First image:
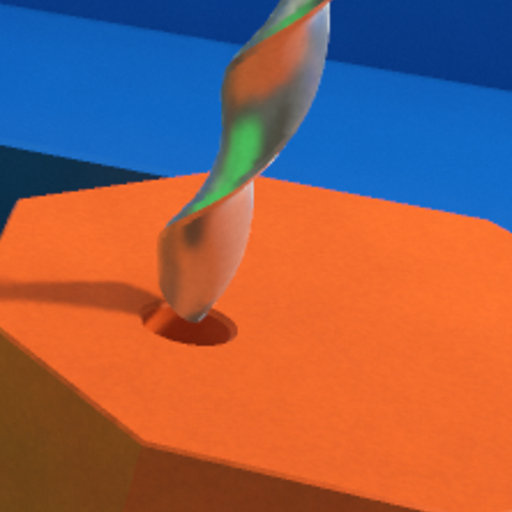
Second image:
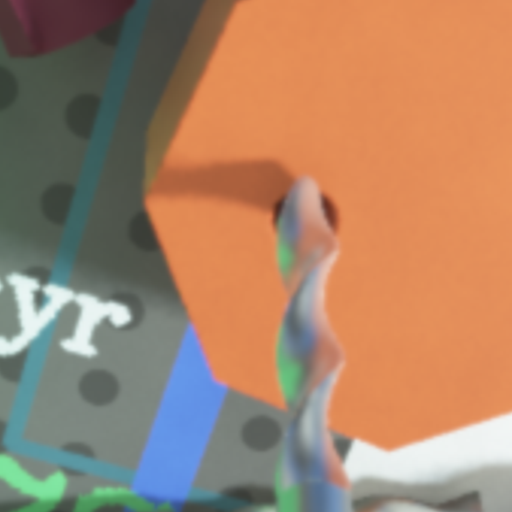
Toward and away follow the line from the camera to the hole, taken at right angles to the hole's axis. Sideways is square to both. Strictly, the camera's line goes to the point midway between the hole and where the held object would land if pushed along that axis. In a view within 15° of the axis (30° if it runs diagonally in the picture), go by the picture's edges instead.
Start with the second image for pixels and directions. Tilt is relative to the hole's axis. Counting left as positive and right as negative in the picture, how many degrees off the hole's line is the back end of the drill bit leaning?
7°

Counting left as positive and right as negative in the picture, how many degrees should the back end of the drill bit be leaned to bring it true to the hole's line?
-7°

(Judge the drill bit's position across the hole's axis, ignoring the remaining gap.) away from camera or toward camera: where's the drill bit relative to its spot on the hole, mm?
toward camera, 3.4 mm

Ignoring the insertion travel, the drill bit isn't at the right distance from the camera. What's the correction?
Move it farther from the camera.

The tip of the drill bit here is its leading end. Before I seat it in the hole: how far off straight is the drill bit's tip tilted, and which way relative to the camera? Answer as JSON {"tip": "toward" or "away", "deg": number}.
{"tip": "toward", "deg": 17}

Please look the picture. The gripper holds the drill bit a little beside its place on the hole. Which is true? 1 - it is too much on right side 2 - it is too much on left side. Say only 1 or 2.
1

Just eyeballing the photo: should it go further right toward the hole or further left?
It should go further left.
